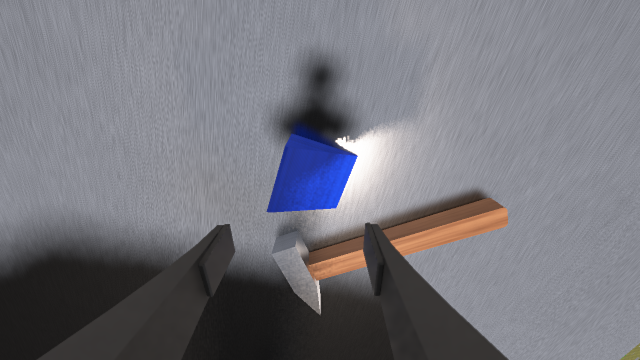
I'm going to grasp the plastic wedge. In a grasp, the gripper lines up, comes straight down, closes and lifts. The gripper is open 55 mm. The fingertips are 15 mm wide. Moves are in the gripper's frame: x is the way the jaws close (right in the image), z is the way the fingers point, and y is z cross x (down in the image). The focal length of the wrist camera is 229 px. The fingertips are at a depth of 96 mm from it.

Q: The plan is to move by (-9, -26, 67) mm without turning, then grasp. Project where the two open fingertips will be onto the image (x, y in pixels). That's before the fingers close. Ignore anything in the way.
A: (248, 138) and (334, 137)

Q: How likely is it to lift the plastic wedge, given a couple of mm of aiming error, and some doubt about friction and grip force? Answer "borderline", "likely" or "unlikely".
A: unlikely

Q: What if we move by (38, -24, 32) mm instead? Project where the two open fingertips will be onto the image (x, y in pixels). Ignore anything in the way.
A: (323, 158) and (432, 157)

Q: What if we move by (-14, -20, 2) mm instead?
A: (191, 194) and (330, 193)

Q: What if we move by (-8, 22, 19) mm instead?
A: (238, 248) and (340, 247)

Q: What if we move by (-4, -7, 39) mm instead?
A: (248, 183) and (346, 183)

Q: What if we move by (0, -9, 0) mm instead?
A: (229, 218) and (365, 217)

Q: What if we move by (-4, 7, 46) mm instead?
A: (254, 200) and (343, 199)

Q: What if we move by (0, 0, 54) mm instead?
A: (262, 184) and (349, 183)

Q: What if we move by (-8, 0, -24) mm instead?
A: (184, 283) and (352, 282)
